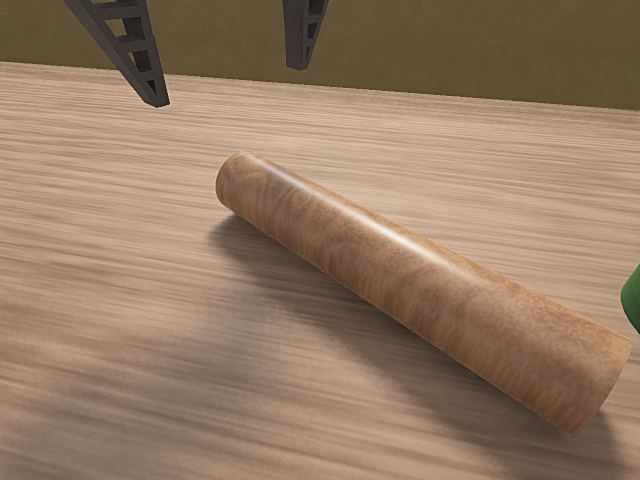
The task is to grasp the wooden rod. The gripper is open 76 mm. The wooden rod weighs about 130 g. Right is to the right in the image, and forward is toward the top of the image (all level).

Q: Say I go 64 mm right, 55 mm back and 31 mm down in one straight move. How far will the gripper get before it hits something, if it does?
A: All the way
